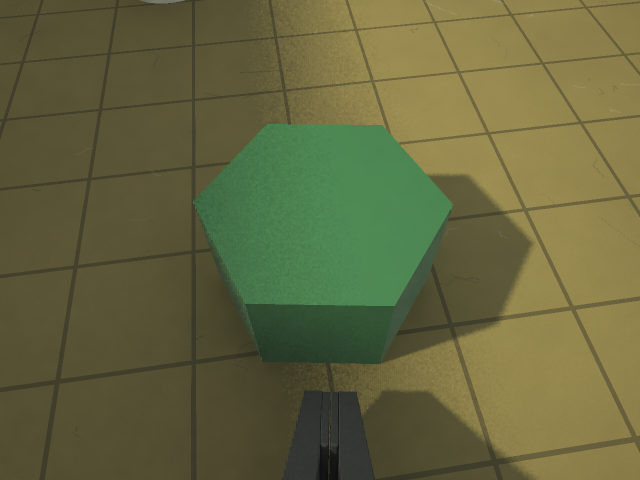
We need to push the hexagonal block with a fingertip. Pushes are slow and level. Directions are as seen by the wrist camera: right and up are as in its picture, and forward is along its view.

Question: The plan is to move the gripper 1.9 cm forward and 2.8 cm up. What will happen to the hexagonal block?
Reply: It slides along with almost no turn.

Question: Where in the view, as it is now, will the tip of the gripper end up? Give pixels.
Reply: (328, 306)
